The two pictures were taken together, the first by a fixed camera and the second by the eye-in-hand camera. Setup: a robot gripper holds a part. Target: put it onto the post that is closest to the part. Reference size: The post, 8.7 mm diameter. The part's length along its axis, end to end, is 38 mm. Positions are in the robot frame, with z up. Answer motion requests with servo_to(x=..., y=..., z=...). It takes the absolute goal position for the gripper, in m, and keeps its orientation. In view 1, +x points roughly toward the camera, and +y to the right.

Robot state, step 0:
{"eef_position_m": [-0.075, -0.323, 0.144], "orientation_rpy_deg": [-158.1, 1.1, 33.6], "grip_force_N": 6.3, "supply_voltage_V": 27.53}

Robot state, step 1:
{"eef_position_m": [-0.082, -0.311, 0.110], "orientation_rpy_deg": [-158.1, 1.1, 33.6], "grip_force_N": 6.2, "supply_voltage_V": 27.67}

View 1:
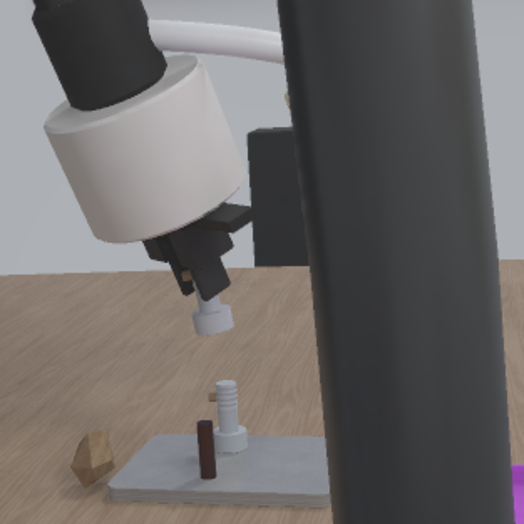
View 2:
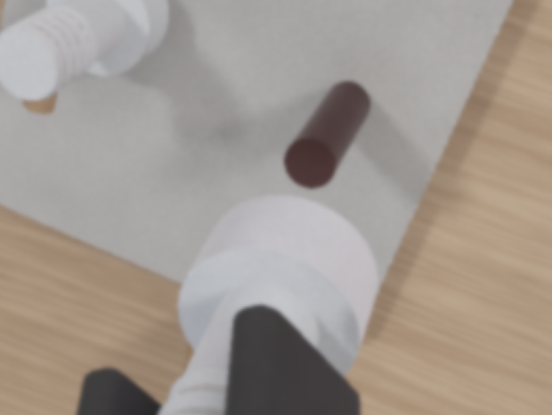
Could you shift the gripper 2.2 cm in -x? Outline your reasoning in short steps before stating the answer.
Now at [-0.082, -0.311, 0.110]
Move by [-0.022, 0.000, 0.000]
x: -0.082 - 0.022 = -0.104
y: -0.311 + 0.000 = -0.311
z: 0.110 + 0.000 = 0.110
Answer: servo_to(x=-0.104, y=-0.311, z=0.110)
